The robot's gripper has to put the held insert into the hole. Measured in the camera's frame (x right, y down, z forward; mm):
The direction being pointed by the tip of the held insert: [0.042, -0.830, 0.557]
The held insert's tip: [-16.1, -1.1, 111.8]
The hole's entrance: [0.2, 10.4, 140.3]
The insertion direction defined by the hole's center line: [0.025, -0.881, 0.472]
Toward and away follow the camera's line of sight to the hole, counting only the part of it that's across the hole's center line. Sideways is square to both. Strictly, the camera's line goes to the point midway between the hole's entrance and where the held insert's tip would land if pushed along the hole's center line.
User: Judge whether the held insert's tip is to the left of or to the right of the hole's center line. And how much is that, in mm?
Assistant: Left, 19 mm

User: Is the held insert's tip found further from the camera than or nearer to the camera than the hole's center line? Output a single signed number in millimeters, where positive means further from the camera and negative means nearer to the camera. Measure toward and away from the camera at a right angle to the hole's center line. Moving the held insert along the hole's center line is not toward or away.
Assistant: -29

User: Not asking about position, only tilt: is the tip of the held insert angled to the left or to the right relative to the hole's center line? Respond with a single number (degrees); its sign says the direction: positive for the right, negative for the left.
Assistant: +1

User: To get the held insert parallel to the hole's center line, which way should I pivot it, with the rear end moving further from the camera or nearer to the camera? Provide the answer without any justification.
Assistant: Further
